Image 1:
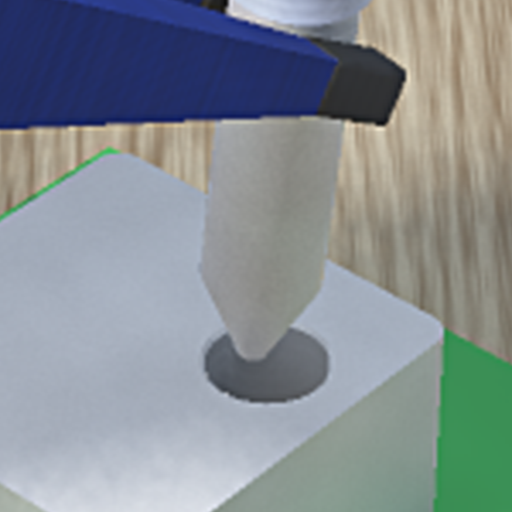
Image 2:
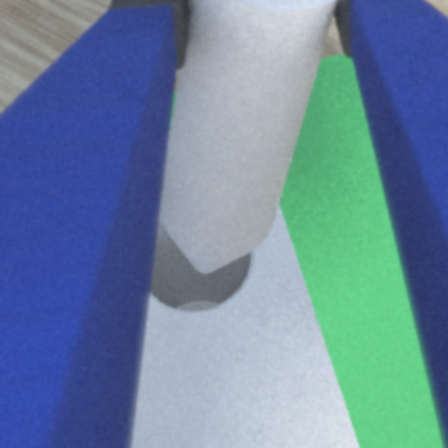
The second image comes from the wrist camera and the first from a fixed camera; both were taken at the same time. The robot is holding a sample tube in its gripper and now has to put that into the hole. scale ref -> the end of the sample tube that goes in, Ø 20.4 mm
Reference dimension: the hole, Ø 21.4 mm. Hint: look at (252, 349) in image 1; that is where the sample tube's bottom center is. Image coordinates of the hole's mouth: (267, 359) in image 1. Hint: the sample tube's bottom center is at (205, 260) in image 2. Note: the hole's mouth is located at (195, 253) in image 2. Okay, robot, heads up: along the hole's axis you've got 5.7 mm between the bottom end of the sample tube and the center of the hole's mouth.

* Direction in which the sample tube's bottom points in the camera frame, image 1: [-0.13, 0.73, 0.67]
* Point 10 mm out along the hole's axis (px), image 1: (268, 313)
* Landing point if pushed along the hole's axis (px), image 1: (252, 375)

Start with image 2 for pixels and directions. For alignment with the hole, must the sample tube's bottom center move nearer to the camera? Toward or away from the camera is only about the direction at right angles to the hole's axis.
No

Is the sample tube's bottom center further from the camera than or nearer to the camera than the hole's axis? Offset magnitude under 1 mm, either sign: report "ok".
Nearer
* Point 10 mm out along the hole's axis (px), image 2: (194, 225)
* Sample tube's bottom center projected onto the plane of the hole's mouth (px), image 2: (205, 275)
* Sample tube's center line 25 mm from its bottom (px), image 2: (222, 182)
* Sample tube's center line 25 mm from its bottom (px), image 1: (265, 242)
